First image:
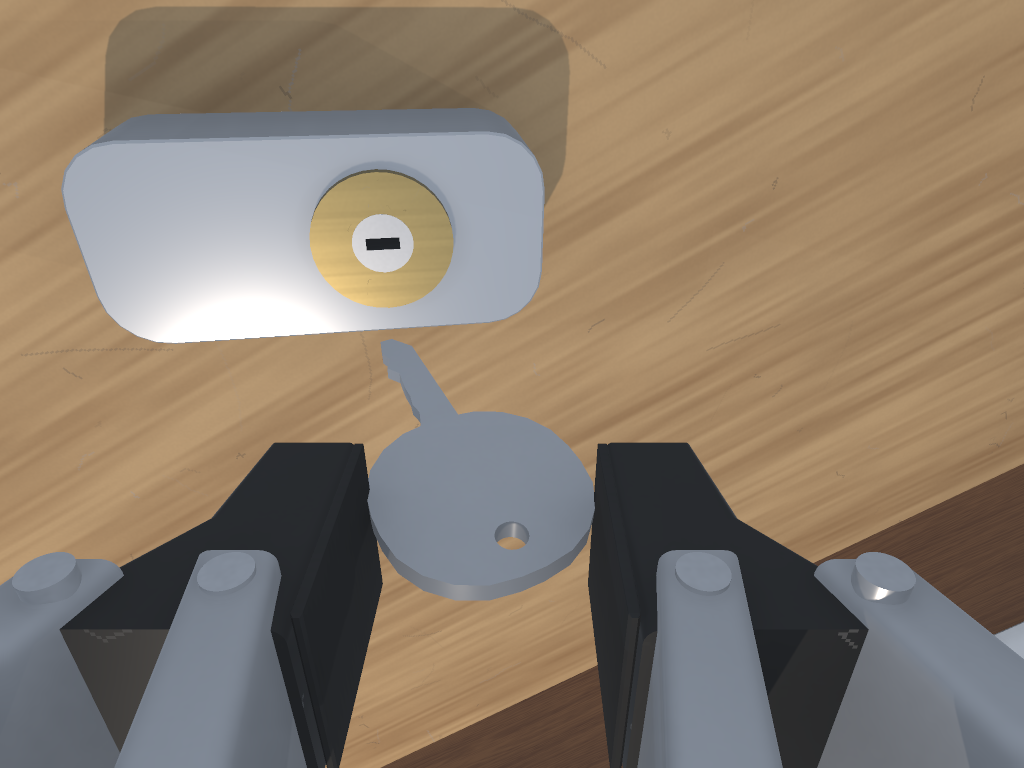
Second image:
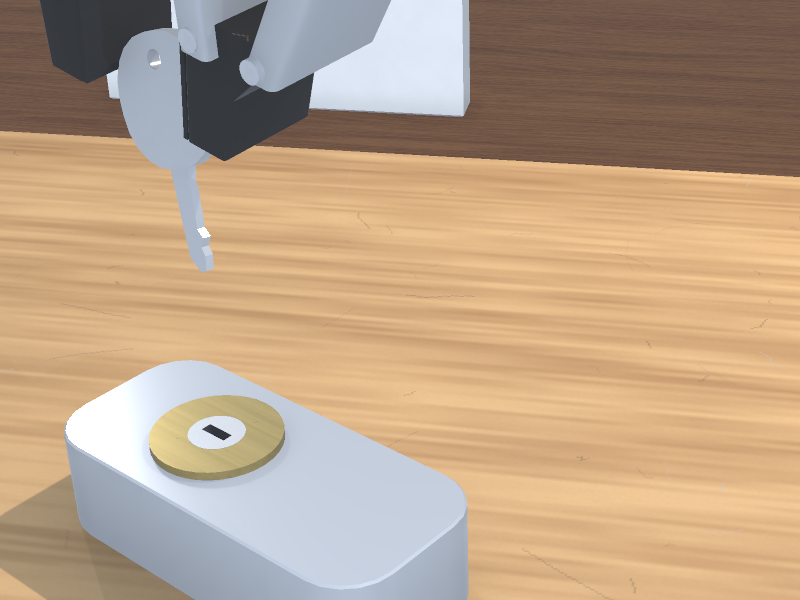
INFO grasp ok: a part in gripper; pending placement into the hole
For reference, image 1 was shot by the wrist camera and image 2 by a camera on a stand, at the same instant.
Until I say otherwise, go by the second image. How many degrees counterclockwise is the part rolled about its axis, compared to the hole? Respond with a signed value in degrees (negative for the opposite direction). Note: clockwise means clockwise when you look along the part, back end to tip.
0
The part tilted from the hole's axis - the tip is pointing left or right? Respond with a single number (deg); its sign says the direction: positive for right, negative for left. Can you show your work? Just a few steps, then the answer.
Tip at (207, 270)
30 mm back along its center line: (173, 120)
If it were straight, that would be at (191, 130)
The difference has a component of 16.8 px left
At about 5.28 px/mm, that's 16.8 / 5.28 = 3.2 mm
Its back end leans asin(3.2 / 30) = 6° that way, so its tip points right
=> +6
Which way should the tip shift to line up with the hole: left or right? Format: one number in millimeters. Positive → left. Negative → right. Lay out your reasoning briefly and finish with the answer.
Tip at (207, 270), hole at (216, 432)
Gap along the axis ≈ 37.6 mm
Pushed straight in, it lands at (224, 426)
Its miss has a component of 8.2 px right
Scale that way ≈ 4.8 px/mm
Offset = 8.2 / 4.8 = 1.7 mm
=> +1.7
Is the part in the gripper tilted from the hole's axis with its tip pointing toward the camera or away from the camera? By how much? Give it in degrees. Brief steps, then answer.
If it were straight, the part would be seen about 62° from end-on
It's seen about 81° from end-on
Its back end leans 81 - 62 = 19° away from the camera, so its tip points toward the camera
=> Toward, 19 deg
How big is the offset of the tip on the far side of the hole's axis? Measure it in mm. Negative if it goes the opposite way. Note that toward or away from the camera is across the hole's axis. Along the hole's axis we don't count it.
+1.7
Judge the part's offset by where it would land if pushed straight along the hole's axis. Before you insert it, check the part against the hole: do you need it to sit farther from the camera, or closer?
Closer
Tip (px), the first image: (386, 345)
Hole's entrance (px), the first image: (383, 243)
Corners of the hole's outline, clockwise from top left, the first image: (365, 238), (399, 237), (400, 248), (366, 250)
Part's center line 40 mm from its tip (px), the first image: (502, 529)
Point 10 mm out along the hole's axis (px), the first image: (383, 263)
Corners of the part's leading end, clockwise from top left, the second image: (200, 271), (207, 268), (213, 268), (206, 271)
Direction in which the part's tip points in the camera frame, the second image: [0.19, 0.96, 0.20]
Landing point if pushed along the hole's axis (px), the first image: (385, 255)
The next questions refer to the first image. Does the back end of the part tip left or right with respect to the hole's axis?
Right
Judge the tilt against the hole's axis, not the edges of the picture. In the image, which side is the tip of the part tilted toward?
Left
